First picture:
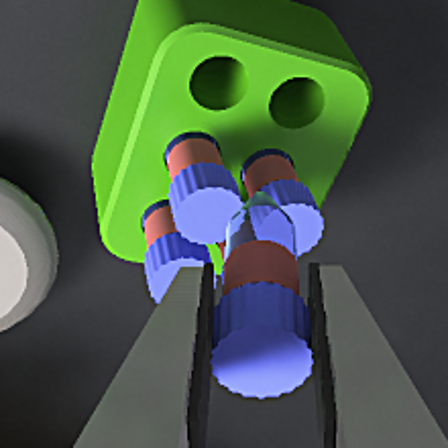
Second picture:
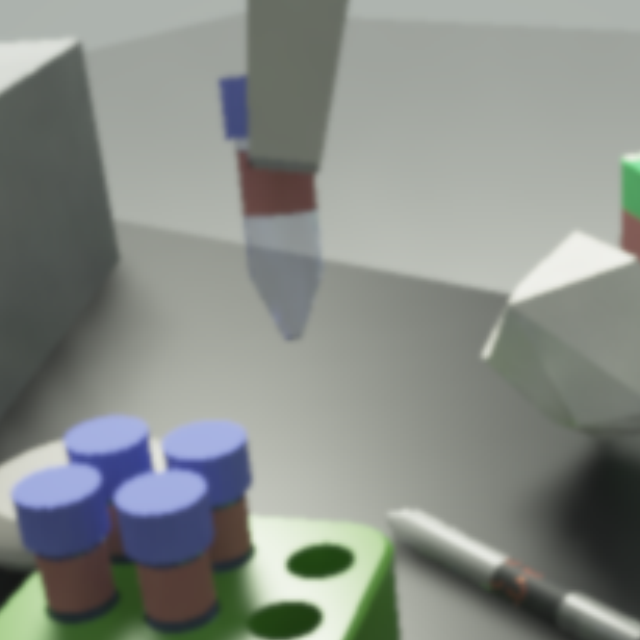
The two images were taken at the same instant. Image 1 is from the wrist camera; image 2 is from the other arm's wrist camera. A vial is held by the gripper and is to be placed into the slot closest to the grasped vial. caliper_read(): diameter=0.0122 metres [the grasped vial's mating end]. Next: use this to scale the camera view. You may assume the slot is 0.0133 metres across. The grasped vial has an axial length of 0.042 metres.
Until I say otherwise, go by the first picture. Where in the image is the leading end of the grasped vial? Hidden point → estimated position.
[260, 197]
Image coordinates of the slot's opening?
[219, 83]
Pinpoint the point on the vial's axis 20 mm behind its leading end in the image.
[261, 266]
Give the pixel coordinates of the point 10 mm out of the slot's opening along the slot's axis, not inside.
[227, 106]
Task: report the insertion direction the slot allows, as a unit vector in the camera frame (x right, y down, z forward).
[-0.24, -0.65, 0.72]
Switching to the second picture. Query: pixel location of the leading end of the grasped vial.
[293, 338]
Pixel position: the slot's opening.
[319, 561]
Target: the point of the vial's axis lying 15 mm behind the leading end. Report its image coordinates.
[284, 247]
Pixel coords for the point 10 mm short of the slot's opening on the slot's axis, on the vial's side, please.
[314, 513]
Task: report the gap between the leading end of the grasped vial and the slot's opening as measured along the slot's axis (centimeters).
4.36
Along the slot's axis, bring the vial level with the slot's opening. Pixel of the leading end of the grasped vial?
[319, 560]
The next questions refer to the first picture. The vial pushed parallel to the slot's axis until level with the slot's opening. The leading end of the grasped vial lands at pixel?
[218, 84]
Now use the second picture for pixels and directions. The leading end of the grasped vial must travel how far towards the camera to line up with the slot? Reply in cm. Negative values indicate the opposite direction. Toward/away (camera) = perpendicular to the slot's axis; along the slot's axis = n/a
0.02
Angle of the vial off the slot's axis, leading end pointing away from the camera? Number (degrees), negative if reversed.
-12.2
